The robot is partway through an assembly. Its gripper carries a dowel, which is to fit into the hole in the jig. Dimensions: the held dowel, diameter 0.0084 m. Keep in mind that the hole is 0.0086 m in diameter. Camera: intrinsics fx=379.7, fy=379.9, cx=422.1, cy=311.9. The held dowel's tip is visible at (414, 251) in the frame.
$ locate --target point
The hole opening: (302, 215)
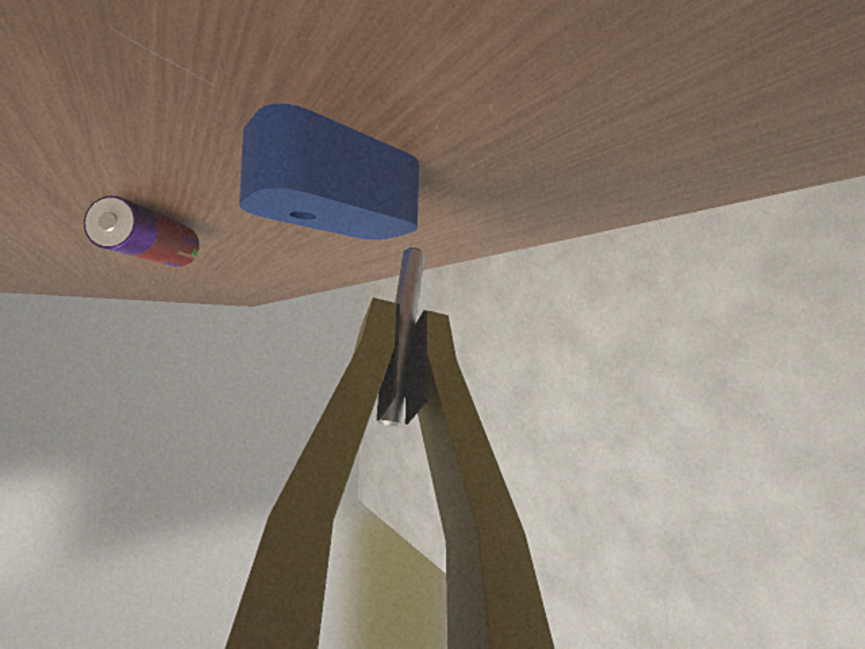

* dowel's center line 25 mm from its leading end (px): (405, 314)
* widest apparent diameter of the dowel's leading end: 16 px
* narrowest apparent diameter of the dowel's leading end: 7 px
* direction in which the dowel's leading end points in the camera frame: [0.13, -0.94, 0.31]
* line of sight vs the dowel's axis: 63 deg
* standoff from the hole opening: 8 mm
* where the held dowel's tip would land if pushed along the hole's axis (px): (415, 230)
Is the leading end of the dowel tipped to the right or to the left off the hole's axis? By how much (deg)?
8 deg right
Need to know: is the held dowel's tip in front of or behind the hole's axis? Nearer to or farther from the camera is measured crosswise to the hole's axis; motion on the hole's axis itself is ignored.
behind
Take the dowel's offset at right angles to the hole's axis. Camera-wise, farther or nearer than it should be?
Farther
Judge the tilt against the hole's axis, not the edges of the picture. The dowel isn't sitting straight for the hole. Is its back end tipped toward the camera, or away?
Toward
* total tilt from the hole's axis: 16 deg
